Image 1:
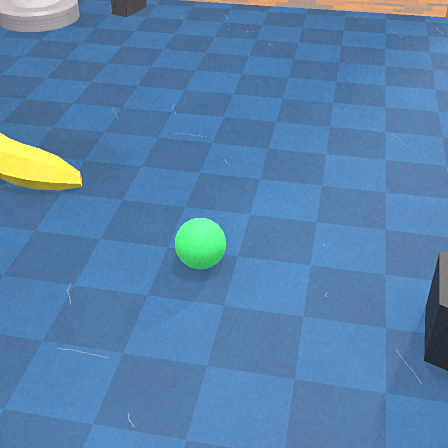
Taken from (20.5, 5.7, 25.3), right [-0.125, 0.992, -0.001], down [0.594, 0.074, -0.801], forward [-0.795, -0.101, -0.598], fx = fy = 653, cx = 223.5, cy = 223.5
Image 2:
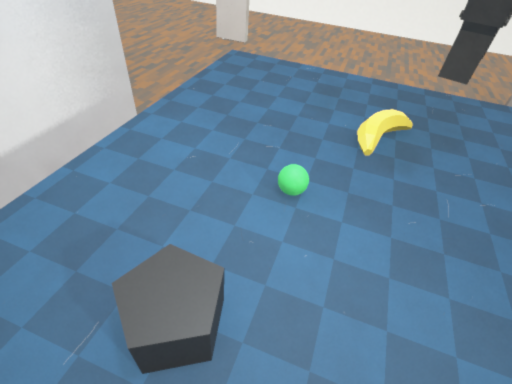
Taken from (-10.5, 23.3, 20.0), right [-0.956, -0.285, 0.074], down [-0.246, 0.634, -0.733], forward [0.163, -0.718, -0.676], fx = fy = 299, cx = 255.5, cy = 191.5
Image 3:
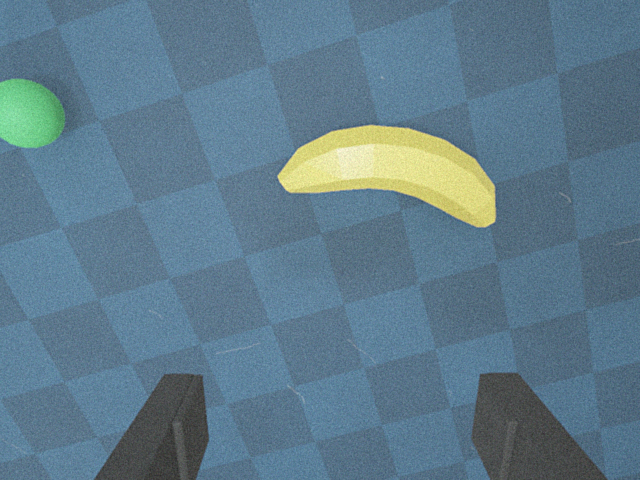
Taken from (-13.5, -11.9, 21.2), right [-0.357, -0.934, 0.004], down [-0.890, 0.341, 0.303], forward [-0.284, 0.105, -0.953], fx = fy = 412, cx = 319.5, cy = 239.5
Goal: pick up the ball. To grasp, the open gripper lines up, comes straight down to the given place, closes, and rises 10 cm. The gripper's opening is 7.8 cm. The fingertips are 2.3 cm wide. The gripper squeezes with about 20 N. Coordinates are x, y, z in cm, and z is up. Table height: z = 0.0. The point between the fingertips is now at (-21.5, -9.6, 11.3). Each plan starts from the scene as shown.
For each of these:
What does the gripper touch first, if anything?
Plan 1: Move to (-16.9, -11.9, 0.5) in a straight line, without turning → The banana
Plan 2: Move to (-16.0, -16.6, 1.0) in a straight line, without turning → The banana
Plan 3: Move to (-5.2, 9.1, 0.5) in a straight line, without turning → The ball
